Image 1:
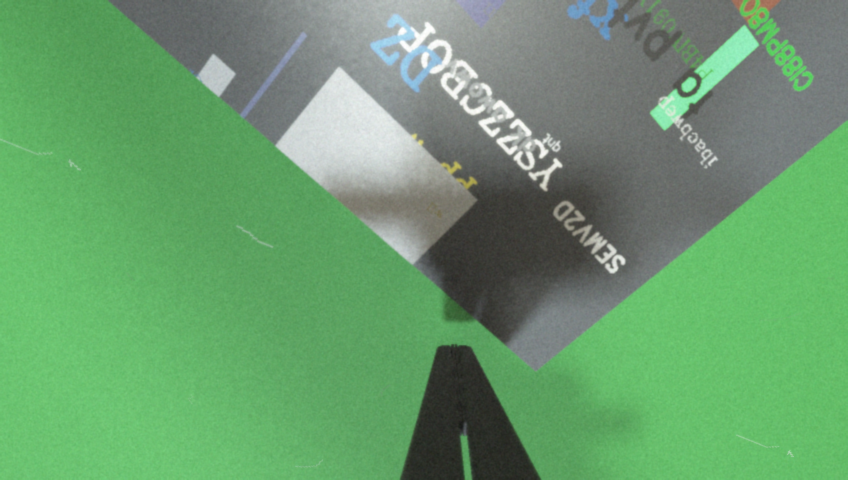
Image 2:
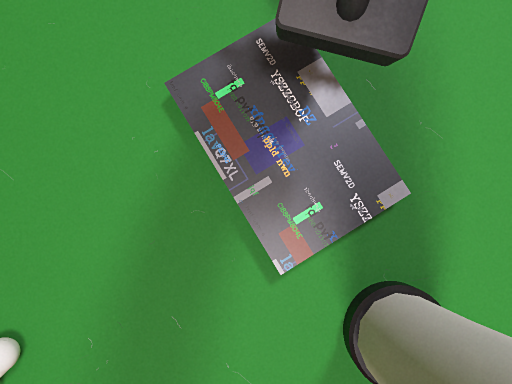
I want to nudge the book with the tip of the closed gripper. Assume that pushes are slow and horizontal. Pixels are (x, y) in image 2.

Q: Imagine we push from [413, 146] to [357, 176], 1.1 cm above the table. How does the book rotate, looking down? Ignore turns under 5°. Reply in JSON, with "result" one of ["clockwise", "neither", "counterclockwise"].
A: {"result": "clockwise"}
